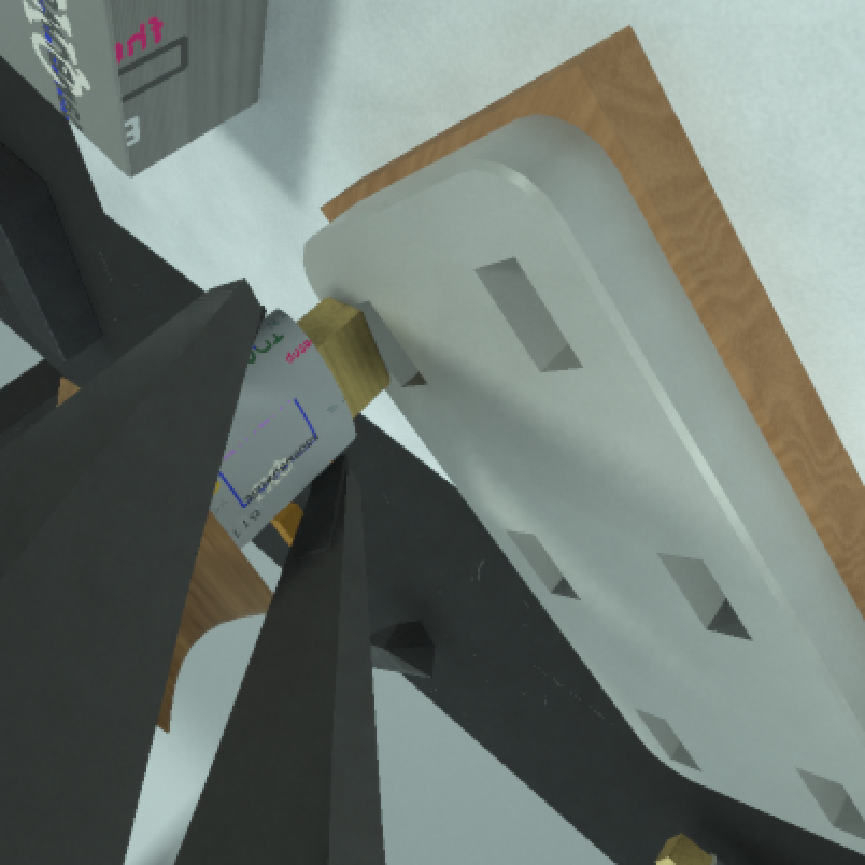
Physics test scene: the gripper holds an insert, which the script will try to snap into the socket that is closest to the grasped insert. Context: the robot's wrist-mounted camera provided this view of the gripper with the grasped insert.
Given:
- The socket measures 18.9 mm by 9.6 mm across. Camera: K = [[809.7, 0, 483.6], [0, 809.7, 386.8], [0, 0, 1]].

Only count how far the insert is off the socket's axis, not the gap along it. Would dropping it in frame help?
Yes
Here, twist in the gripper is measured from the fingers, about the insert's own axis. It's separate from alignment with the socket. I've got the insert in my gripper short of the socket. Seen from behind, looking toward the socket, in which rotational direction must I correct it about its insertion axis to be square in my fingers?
Counter-clockwise
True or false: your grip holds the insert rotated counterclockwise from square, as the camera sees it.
False
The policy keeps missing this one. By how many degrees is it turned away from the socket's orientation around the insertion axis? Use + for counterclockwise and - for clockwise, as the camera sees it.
-29°
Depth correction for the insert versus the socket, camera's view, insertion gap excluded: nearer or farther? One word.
nearer
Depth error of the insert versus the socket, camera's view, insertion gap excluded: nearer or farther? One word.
farther
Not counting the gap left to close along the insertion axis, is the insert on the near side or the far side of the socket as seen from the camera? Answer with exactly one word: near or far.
far
